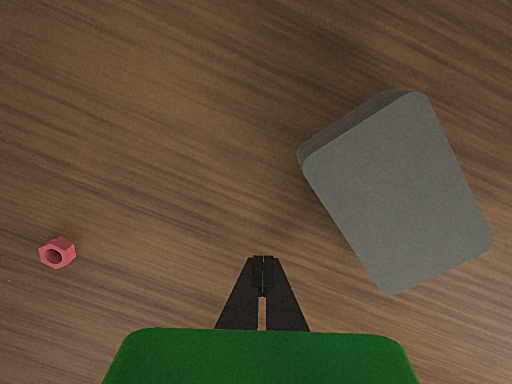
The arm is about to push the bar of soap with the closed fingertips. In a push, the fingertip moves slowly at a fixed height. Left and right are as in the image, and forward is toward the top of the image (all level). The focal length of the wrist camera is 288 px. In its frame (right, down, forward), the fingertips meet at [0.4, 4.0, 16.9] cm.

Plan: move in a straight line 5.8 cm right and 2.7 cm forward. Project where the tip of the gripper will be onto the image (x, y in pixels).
[369, 220]

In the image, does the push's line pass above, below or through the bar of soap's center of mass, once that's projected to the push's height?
Below it

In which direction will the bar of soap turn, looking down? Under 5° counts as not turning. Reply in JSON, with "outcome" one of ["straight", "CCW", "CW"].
{"outcome": "CCW"}
